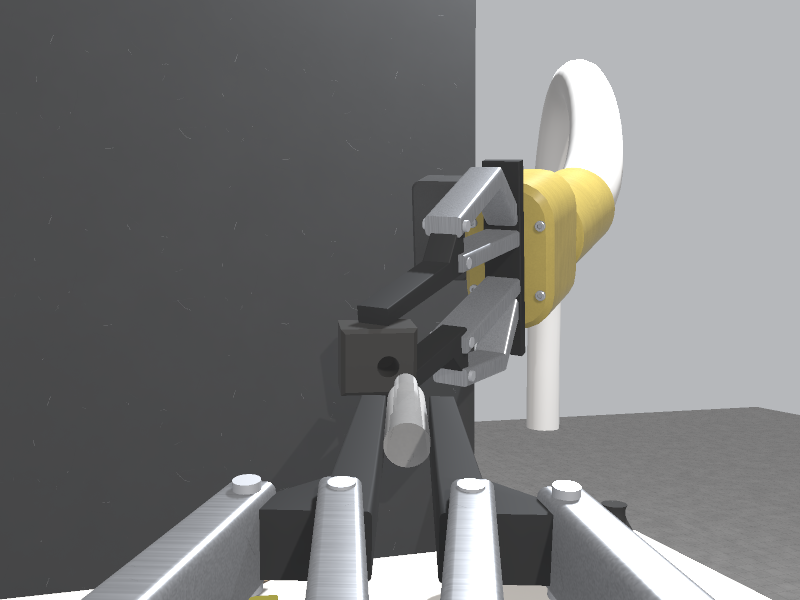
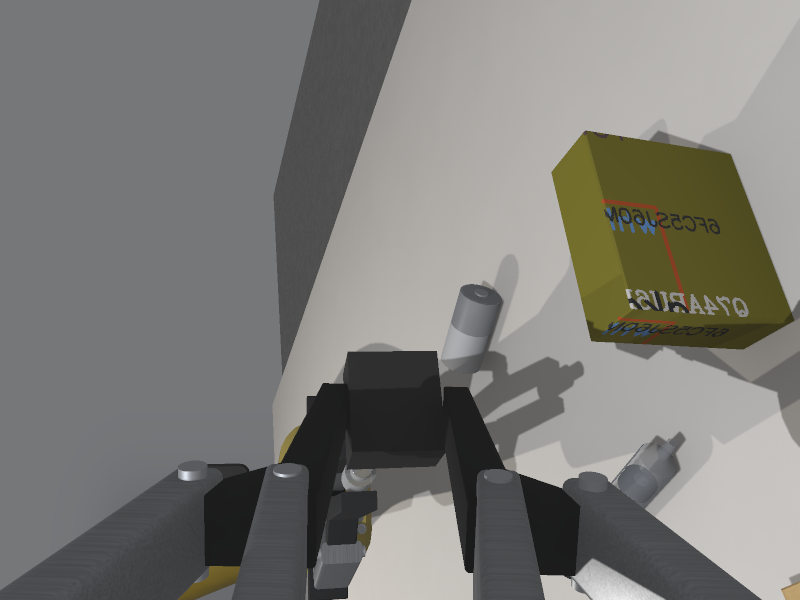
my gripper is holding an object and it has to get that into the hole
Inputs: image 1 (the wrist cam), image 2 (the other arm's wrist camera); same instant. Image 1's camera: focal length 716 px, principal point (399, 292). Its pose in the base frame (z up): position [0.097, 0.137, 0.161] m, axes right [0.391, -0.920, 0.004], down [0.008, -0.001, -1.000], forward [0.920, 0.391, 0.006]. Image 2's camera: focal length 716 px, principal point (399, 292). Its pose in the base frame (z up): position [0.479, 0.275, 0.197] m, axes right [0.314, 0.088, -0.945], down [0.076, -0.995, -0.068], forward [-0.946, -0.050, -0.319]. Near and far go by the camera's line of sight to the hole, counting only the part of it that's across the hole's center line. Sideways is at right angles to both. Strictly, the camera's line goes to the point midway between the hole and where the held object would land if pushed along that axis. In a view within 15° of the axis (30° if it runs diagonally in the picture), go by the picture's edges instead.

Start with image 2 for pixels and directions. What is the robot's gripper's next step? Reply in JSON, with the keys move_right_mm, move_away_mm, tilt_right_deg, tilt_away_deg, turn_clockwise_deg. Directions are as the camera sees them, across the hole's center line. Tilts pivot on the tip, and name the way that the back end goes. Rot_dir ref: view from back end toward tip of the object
{"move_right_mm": 4.1, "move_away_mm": 2.1, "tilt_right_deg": 1, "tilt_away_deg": -9, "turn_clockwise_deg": 0}
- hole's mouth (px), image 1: (388, 367)
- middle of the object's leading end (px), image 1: (405, 384)
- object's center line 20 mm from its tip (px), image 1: (406, 412)
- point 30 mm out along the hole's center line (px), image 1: (402, 395)
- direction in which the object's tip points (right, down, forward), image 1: [0.00, -0.22, 0.97]
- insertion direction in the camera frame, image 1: [-0.15, -0.17, 0.97]
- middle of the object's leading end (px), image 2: (362, 466)
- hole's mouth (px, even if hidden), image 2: (393, 431)
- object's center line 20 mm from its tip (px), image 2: (359, 473)
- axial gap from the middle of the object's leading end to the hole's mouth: 34.0 mm
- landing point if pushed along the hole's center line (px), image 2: (375, 432)
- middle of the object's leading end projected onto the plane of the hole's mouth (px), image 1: (388, 353)

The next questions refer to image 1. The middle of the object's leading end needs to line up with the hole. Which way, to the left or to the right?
left

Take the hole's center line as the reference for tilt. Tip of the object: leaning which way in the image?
Right

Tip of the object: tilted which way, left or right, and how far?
9° to the right
